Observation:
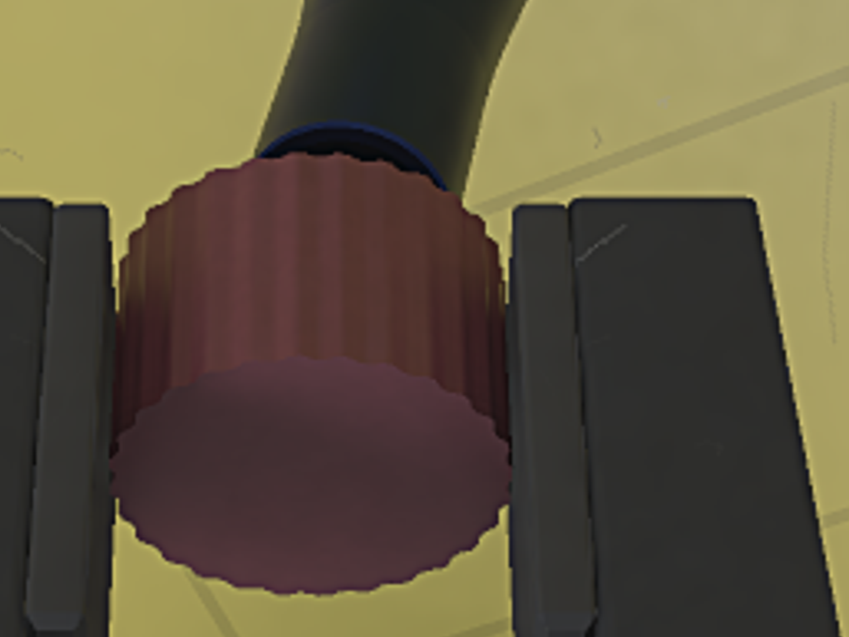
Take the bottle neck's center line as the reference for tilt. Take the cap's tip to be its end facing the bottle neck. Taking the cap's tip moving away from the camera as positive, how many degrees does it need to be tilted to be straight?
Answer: 17°

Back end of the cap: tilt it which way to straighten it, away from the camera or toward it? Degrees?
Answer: Toward the camera, 17°

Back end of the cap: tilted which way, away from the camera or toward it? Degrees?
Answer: Away from the camera, 17°

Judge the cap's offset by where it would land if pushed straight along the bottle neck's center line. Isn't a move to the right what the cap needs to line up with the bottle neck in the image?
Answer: Yes

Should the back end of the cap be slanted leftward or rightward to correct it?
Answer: It should be slanted leftward.

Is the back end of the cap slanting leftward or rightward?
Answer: It slants rightward.

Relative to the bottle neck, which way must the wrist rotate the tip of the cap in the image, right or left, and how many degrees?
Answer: Right, 13 degrees
